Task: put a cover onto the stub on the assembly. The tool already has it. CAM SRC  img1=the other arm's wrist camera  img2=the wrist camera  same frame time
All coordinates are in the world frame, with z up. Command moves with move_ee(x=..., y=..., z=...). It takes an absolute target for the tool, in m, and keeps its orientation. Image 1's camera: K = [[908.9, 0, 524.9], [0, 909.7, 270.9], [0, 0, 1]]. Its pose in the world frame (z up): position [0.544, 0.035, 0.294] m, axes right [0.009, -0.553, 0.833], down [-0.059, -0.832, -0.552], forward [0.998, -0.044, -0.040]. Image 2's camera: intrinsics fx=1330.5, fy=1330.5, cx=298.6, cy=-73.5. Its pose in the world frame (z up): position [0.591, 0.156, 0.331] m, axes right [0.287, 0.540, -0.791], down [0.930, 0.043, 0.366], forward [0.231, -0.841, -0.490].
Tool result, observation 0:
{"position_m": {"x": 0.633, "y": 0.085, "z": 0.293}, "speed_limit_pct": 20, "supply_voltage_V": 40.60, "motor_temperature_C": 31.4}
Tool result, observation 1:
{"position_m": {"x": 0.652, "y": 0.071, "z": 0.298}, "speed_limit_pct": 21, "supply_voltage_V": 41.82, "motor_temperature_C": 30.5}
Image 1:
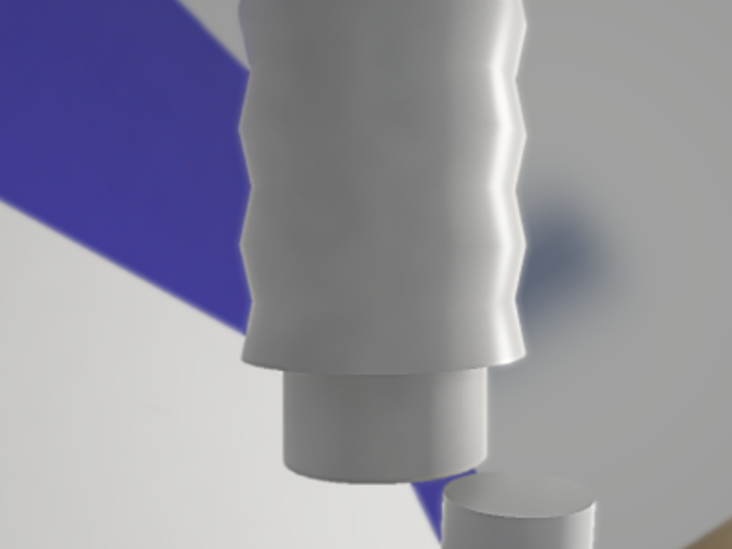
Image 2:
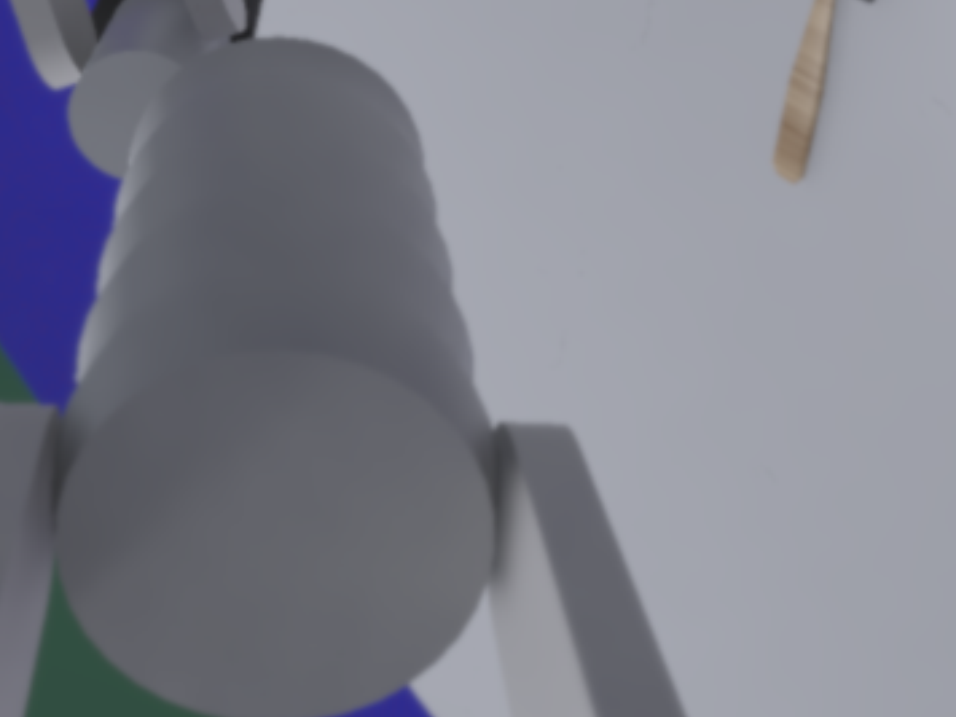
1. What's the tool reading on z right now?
0.298 m
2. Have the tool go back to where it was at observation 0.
move_ee(x=0.633, y=0.085, z=0.293)
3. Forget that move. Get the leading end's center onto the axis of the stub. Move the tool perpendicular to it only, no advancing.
move_ee(x=0.646, y=0.061, z=0.311)
